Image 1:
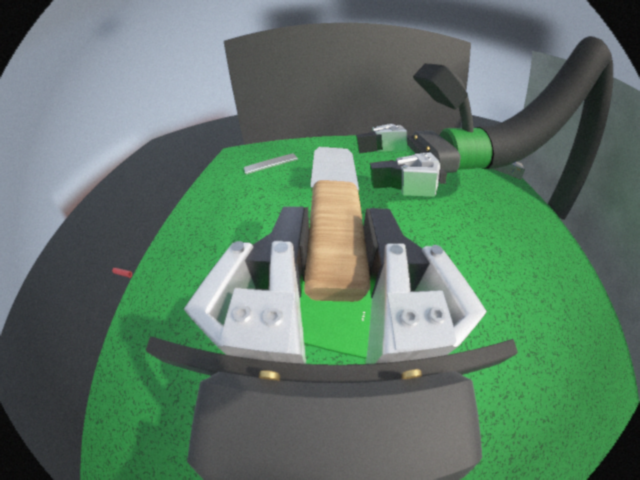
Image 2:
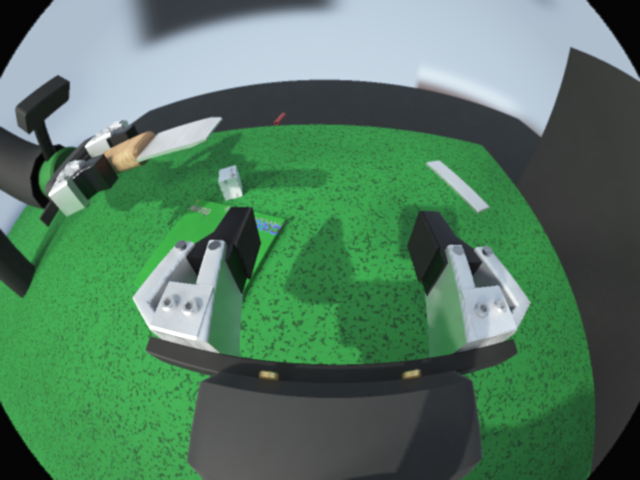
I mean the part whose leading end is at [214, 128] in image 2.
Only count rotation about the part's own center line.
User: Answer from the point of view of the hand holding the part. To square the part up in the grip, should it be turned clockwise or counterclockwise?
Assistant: counterclockwise
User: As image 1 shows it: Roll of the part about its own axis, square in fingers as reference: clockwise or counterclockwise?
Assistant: clockwise
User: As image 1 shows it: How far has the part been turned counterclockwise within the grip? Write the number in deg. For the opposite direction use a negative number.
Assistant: -3
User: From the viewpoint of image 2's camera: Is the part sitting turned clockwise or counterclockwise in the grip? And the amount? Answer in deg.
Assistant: counterclockwise, 3°
